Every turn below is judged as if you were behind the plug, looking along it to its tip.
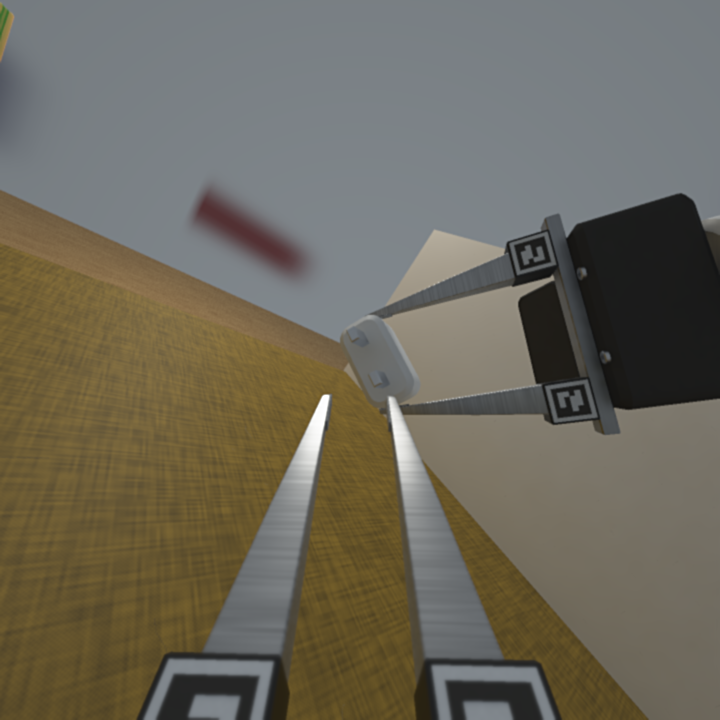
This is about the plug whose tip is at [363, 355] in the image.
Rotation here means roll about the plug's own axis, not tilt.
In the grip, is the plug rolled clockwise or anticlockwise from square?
Clockwise
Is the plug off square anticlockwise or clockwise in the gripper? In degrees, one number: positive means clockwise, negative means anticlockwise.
18
